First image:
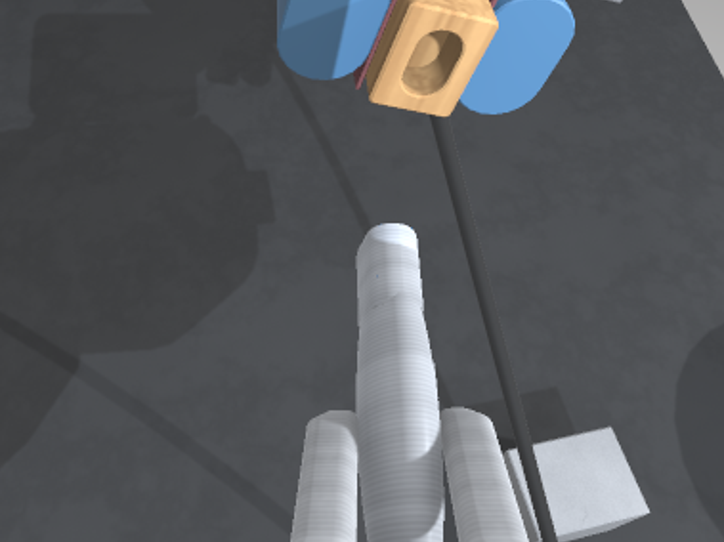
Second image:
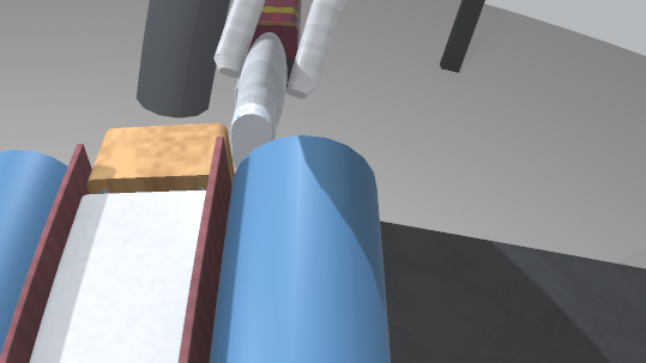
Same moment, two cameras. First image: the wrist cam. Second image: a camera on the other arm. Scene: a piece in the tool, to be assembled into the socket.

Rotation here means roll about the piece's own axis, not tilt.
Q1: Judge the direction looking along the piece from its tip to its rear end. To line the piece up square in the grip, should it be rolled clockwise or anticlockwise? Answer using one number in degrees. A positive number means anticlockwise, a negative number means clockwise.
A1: -17
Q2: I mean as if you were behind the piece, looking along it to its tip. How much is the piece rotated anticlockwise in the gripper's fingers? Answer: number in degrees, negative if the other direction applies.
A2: -17
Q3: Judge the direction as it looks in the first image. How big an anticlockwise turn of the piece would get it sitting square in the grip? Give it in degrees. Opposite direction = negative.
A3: 17
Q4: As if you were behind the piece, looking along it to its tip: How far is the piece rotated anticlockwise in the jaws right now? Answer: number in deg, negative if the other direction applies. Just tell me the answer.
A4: -17
